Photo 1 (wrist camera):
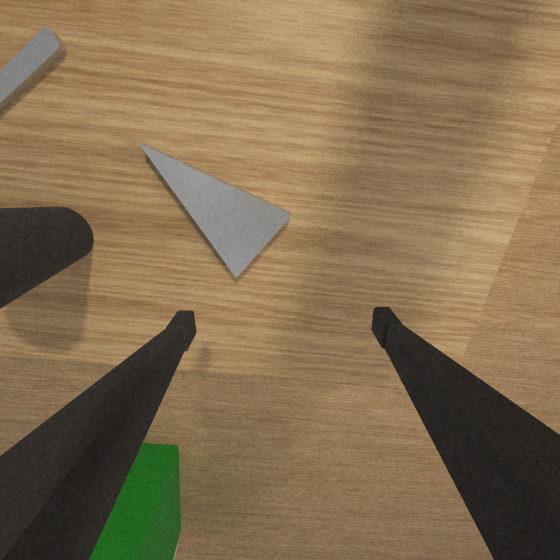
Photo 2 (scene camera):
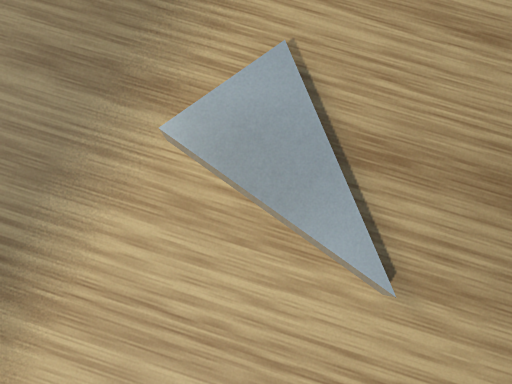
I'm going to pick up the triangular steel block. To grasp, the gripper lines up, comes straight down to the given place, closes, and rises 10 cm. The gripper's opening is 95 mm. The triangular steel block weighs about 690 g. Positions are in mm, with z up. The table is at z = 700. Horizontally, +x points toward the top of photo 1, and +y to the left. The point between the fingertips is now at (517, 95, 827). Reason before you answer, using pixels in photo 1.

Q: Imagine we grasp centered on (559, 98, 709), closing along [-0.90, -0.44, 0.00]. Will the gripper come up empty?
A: Open fingertips: (252, 158) and (301, 258)
Their height above the table: 9 mm
Way in: clear.
The fingers overlap it by 10 mm from their tips.
They meet a corner or a slope.
That's too steep for friction to hold.
Answer: Yes
